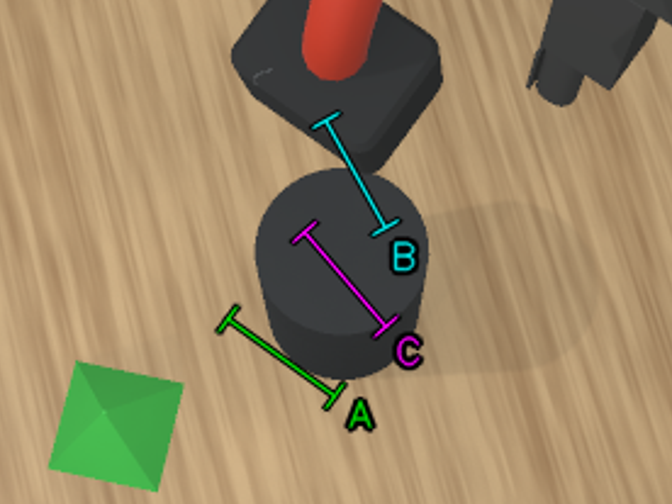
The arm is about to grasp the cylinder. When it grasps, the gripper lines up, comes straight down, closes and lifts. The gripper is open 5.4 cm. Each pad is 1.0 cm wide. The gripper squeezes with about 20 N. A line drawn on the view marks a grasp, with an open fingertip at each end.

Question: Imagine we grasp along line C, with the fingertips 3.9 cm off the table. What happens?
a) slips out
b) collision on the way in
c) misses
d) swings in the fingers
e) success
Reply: b
